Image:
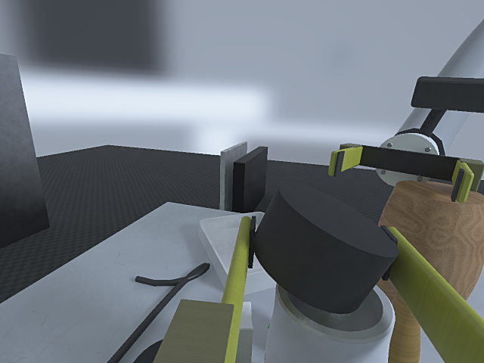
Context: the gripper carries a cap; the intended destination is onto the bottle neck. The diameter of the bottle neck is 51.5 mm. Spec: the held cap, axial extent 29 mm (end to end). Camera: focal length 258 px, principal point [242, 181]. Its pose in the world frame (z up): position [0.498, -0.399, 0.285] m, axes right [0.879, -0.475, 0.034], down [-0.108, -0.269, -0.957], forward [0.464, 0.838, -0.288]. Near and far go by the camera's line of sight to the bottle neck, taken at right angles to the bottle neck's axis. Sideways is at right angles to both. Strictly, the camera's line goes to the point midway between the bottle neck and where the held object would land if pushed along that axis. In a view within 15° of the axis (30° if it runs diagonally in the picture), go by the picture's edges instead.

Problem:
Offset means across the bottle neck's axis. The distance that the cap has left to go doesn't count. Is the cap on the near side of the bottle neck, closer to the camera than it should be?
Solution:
No
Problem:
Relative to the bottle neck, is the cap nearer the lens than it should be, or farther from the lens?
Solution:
Farther
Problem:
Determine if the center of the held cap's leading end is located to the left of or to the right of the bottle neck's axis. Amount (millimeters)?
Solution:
Left, 13.8 mm
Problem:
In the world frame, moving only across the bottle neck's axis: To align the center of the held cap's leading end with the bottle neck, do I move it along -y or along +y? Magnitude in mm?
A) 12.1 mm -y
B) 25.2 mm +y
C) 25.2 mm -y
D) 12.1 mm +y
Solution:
A
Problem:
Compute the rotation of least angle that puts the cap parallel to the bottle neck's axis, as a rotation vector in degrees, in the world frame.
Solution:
[-13, -17, 0]
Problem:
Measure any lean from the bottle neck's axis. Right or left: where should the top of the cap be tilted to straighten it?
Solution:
left
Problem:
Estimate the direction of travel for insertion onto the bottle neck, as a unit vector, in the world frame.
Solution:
[0.00, 0.00, -1.00]
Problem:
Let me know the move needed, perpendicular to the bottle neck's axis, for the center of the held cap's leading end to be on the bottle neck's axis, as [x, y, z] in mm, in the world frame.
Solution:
[7.0, -12.1, 0.0]
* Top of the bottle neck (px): [332, 293]
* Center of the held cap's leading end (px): [304, 263]
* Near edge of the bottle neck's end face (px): [329, 335]
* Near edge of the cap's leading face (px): [298, 299]
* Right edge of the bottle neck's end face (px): [392, 308]
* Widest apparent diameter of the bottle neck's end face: 120 px
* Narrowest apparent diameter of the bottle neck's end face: 69 px
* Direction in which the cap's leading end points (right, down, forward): [-0.39, 0.86, 0.31]
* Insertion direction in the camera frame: [-0.03, 0.96, 0.29]
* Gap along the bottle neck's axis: 10.1 mm
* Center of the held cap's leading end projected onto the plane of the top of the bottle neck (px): [302, 281]
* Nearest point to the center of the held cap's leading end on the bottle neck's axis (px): [335, 274]
